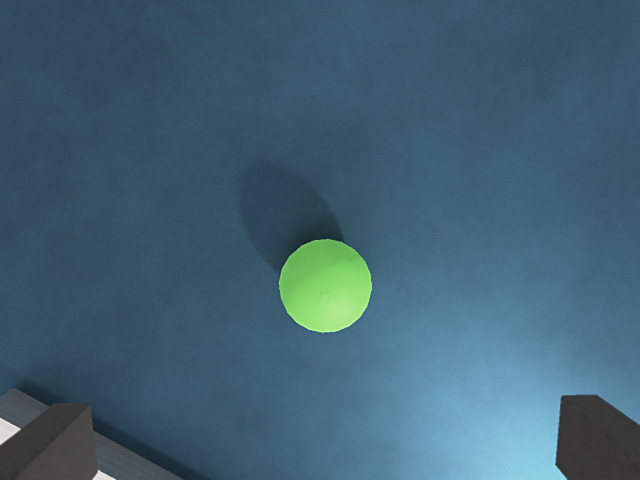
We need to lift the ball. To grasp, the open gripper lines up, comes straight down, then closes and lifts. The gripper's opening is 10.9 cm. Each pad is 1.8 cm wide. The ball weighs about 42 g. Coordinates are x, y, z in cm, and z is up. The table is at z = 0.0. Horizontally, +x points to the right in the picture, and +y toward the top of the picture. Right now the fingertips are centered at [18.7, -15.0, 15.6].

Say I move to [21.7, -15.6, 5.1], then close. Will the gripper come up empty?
Yes

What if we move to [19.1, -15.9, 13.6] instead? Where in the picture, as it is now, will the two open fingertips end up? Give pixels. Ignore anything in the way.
[152, 422] and [528, 416]

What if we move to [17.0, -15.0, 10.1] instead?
[134, 341] and [425, 336]

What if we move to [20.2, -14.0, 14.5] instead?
[173, 374] and [593, 367]

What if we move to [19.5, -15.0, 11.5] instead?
[187, 359] and [510, 354]

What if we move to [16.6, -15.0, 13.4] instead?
[65, 389] and [440, 383]

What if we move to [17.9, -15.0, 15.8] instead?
[54, 444] and [528, 437]
